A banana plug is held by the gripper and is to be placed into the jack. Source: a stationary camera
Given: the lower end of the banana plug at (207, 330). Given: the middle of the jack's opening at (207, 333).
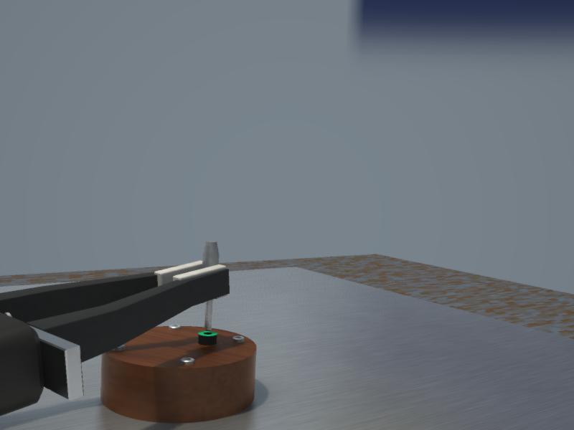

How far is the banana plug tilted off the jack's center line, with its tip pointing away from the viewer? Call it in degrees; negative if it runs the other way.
0

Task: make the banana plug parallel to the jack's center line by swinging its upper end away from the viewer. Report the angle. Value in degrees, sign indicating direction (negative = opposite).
0
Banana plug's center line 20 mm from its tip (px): (209, 293)
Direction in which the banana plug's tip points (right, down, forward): [-0.05, 1.00, 0.08]
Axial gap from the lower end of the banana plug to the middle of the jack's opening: 1.6 mm
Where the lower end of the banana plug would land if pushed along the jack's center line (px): (207, 333)
